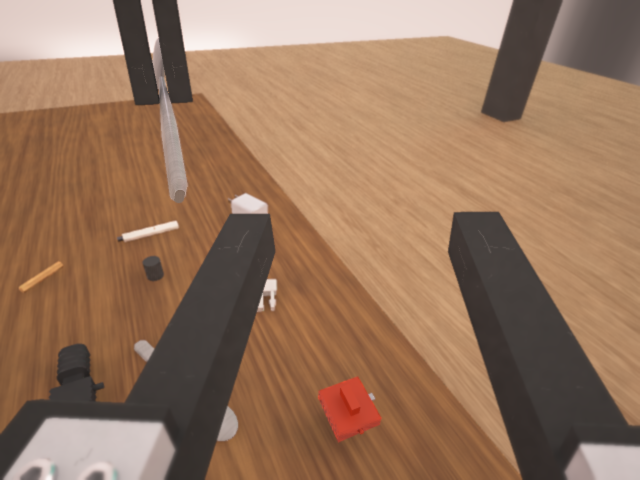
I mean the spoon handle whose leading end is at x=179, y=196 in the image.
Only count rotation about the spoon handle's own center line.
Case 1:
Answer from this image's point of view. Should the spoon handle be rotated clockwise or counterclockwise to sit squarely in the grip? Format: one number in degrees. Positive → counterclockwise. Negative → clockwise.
16

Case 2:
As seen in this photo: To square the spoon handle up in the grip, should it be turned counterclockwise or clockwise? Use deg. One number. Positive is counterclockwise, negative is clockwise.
16
